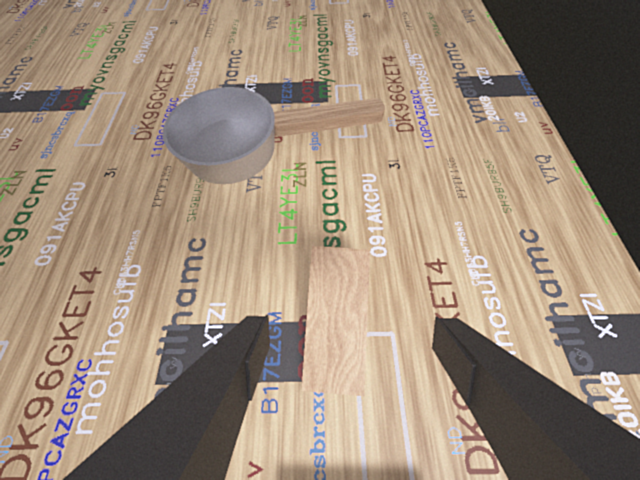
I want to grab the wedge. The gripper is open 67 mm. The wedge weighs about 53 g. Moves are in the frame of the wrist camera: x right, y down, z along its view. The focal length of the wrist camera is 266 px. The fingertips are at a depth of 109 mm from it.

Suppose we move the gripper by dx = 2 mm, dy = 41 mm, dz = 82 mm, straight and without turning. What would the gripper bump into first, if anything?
Nothing

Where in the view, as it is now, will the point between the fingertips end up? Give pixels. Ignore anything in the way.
[340, 348]
